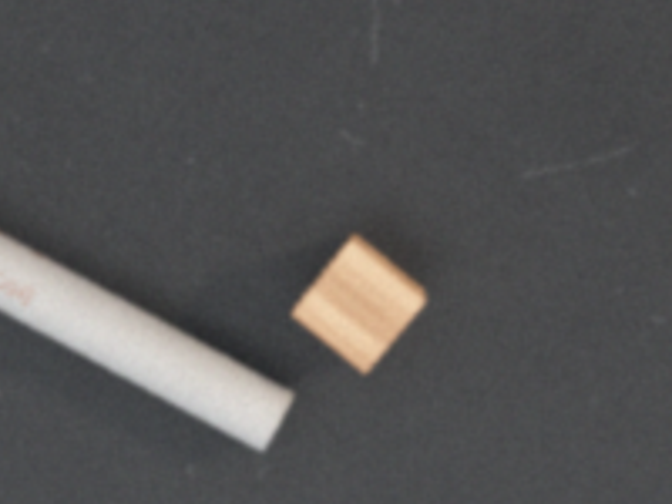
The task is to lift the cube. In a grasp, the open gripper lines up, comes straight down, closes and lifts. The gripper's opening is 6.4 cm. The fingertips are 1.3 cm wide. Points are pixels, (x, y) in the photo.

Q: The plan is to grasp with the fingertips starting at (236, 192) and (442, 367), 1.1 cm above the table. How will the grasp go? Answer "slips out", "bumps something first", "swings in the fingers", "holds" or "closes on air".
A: holds
